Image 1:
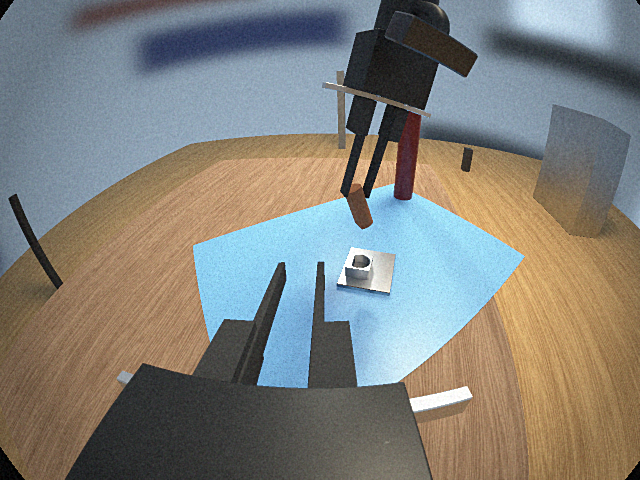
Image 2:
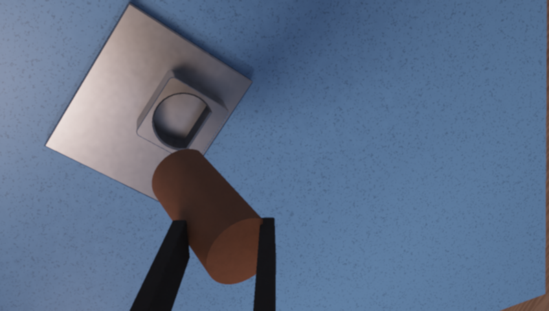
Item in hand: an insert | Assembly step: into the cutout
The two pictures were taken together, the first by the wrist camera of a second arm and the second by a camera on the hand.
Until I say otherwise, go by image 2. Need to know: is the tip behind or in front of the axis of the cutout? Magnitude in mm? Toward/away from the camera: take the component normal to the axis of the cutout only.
4 mm behind
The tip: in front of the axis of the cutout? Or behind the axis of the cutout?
behind
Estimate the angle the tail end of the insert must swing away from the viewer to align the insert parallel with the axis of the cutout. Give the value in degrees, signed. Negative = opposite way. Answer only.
-9.7
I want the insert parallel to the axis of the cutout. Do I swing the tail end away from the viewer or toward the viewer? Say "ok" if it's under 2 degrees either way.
toward
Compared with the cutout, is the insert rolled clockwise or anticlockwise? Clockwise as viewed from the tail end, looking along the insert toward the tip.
anticlockwise
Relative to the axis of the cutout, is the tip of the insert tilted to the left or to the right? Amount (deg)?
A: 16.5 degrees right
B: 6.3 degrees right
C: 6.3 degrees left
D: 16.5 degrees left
D
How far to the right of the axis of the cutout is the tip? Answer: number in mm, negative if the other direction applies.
-5
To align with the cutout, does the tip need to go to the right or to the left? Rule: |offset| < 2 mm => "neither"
right
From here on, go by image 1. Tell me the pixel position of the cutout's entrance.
(359, 261)
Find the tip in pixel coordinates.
(363, 223)
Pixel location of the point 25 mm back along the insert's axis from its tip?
(357, 206)
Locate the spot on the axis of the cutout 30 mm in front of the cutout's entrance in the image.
(360, 243)
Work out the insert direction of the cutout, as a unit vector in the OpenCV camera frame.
[0.04, 0.83, 0.56]
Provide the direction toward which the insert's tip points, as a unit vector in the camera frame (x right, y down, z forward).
[0.36, 0.79, 0.49]
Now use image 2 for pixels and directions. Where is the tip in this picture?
(182, 177)
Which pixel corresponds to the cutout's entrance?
(183, 122)
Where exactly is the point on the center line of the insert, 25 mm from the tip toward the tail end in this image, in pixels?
(209, 210)
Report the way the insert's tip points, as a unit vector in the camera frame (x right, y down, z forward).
[-0.51, -0.44, 0.74]
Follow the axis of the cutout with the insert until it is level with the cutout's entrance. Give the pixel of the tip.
(174, 130)
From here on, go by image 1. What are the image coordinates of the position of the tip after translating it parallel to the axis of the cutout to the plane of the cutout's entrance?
(361, 258)
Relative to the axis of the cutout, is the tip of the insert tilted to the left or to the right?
right
